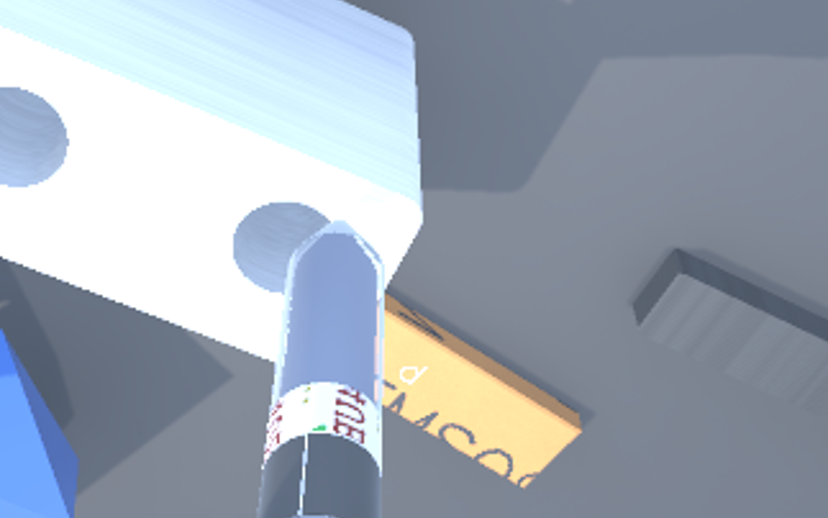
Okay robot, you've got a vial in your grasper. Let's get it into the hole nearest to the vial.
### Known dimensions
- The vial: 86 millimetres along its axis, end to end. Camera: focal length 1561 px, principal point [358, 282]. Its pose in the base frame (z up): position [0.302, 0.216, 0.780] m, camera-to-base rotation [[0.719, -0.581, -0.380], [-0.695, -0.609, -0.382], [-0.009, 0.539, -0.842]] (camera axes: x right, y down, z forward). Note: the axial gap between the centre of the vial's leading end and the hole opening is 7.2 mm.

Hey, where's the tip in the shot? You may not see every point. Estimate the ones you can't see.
[339, 229]
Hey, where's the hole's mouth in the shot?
[286, 248]
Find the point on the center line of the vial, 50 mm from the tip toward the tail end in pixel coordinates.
[322, 474]
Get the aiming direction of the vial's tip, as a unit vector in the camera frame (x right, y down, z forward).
[0.03, -0.54, 0.84]
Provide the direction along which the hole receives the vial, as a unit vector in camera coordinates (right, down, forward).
[0.01, -0.54, 0.84]
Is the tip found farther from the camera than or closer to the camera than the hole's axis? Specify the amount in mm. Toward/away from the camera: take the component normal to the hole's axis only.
Closer, 8.0 mm
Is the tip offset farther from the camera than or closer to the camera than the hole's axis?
Closer
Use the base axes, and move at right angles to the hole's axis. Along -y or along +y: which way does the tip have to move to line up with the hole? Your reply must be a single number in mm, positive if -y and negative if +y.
0.1
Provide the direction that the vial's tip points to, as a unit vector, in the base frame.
[0.01, -0.01, -1.00]
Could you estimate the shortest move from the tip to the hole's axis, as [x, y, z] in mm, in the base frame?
[-10.6, -0.1, 0.0]
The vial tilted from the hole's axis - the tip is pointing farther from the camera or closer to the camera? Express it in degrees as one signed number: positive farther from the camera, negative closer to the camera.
0
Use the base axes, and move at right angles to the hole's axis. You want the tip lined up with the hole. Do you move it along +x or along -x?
-x
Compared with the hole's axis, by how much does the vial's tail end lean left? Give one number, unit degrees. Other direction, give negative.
1
